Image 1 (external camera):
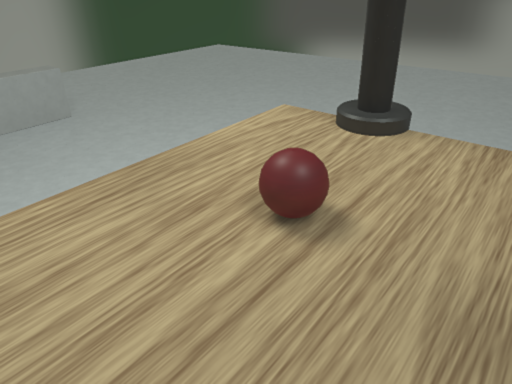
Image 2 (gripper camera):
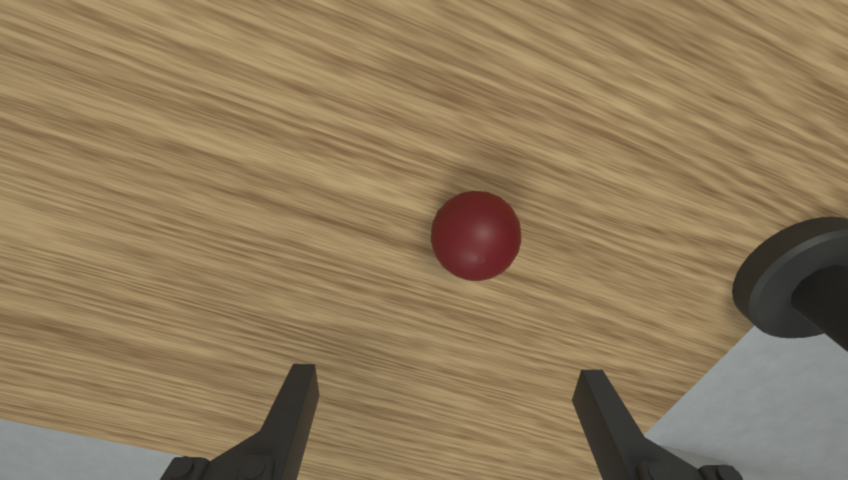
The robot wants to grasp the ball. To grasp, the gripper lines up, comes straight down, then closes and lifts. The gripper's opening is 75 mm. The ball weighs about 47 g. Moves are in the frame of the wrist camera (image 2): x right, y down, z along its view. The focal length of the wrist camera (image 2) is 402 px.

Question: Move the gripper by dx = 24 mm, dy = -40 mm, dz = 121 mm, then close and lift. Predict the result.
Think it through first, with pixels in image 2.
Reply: Open fingertips: (412, 240) and (539, 244)
Their height above the table: 29 mm
Way in: clear.
The fingers overlap it by 25 mm from their tips.
Width at the pads: 52 mm
Once gripped, the pads press on it about 10° from head-on.
Weight: about 47 g
Center of mass: (475, 235), 3 mm horizontally from the middle of where it's gripped
The pads can hold that.
Answer: It's held firmly, and lifts cleanly.

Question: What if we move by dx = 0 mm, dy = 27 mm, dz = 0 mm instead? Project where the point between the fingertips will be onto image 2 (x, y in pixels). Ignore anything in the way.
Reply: (447, 476)

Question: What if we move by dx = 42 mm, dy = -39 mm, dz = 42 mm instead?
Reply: (548, 246)

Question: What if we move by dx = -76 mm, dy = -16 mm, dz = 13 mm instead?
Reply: (207, 318)

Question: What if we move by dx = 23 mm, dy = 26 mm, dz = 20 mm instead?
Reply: (511, 439)

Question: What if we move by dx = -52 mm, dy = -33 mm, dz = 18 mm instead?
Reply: (290, 264)

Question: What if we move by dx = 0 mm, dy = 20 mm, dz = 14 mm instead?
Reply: (445, 430)

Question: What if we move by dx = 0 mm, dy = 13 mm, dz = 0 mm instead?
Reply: (446, 429)
